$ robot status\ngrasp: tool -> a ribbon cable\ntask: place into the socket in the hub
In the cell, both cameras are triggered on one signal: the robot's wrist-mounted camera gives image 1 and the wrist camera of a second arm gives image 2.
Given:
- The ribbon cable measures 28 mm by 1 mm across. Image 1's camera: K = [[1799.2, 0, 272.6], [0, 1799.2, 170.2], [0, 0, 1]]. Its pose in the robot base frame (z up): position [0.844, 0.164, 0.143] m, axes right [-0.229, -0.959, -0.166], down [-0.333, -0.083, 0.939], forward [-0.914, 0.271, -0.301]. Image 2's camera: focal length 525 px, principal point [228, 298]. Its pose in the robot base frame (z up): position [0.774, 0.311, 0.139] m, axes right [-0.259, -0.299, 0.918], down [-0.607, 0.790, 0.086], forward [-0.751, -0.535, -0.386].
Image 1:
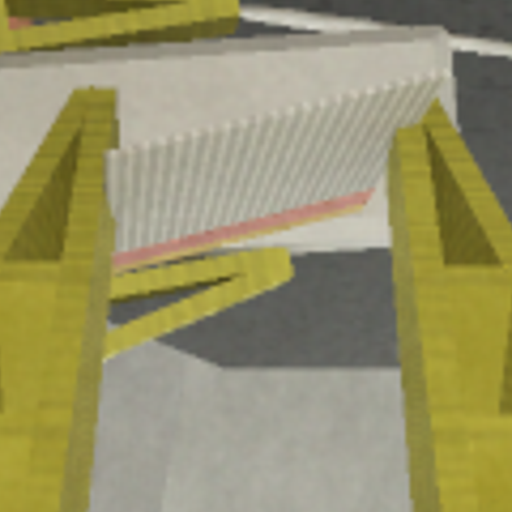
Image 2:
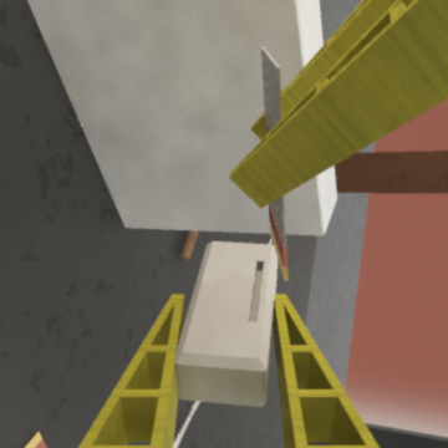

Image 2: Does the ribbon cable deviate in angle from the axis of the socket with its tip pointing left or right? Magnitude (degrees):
right, 5°
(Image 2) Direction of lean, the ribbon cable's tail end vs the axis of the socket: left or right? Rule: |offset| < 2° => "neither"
left
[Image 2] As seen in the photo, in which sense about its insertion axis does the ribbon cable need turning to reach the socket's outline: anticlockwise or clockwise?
clockwise
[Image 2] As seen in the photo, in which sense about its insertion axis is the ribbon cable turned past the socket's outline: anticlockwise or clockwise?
anticlockwise
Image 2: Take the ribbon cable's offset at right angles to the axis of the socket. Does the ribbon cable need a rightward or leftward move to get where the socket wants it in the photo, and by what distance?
Leftward, 6 mm
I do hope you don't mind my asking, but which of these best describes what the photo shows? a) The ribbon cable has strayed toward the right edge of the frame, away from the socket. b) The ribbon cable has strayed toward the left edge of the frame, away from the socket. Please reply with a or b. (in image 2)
a
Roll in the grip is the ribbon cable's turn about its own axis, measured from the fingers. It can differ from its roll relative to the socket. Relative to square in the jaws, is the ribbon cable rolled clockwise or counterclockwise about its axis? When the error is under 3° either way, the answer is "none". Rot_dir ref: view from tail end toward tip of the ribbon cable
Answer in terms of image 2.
counterclockwise
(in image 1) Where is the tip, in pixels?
[234, 238]
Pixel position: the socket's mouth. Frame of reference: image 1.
[234, 198]
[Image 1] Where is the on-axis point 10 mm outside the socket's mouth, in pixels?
[234, 187]
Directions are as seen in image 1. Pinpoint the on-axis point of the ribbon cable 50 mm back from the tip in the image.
[278, 115]
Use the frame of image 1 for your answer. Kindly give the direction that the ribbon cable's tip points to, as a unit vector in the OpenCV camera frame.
[-0.09, 0.23, 0.97]
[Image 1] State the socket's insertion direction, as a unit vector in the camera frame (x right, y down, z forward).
[-0.02, 0.14, 0.99]
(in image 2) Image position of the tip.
[278, 254]
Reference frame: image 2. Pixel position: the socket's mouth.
[256, 288]
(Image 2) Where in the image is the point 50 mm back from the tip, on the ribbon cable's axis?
[269, 60]
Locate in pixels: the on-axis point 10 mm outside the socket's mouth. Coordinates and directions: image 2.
[257, 260]
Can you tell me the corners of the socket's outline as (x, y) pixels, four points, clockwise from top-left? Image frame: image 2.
[257, 260], [263, 260], [256, 321], [248, 320]
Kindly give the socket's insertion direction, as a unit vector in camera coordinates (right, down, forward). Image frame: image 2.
[0.01, 0.78, 0.63]
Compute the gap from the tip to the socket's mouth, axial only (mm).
13 mm
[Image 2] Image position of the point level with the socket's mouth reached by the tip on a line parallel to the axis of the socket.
[276, 290]
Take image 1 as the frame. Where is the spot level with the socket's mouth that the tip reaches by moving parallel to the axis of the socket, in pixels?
[234, 249]
